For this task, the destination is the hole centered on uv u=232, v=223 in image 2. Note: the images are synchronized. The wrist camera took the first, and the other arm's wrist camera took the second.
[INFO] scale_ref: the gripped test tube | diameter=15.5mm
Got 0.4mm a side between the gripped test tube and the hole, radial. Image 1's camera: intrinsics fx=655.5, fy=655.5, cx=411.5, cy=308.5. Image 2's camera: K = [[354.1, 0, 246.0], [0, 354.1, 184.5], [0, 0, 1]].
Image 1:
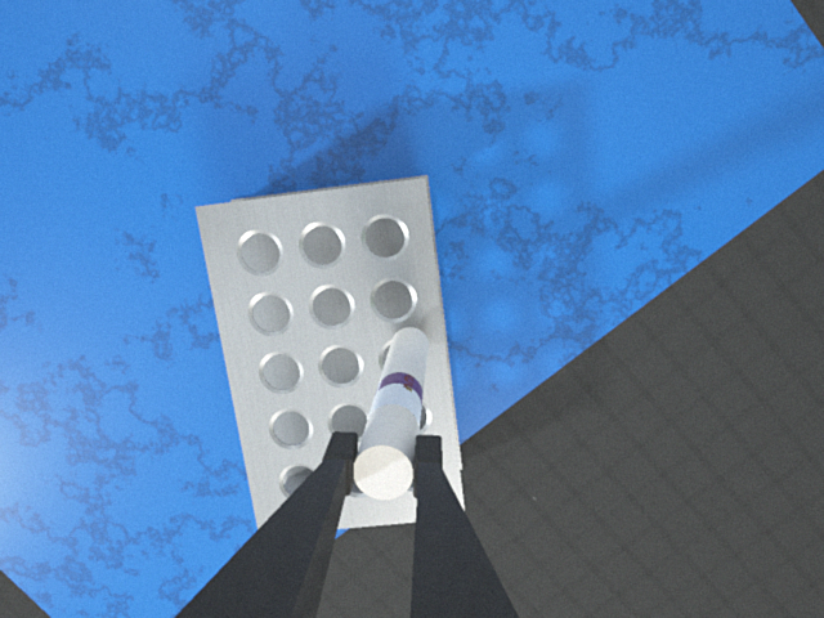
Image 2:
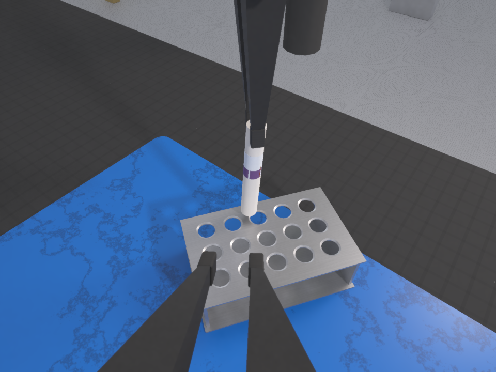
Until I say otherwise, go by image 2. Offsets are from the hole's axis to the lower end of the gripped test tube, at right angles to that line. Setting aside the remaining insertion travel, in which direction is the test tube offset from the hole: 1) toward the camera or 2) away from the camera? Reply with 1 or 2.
2
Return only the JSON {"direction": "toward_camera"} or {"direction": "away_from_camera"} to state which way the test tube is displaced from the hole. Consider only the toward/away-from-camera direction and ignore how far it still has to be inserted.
{"direction": "away_from_camera"}
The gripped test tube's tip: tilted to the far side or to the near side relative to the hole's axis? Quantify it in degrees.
Far side, 1°
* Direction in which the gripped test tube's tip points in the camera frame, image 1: [0.07, -0.26, 0.96]
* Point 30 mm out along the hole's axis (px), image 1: (387, 317)
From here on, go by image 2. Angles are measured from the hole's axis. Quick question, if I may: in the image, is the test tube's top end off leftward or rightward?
It is off 3° rightward.
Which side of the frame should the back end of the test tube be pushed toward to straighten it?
Left
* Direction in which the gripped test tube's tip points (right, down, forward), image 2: [-0.05, 0.68, 0.74]
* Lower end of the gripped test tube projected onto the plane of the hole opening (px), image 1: (411, 339)
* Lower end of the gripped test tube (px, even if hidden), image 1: (410, 344)
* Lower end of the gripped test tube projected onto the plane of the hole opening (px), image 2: (248, 215)
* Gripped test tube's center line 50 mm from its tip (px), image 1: (400, 391)
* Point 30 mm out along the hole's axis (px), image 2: (232, 203)
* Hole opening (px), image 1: (393, 300)
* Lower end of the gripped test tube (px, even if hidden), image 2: (248, 210)
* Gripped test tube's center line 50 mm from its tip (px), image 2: (251, 174)
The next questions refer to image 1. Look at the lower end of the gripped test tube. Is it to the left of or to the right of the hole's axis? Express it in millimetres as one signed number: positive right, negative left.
+7.5
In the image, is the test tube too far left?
No
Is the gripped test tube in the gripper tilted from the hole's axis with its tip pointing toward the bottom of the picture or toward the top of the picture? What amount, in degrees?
Up, 2°
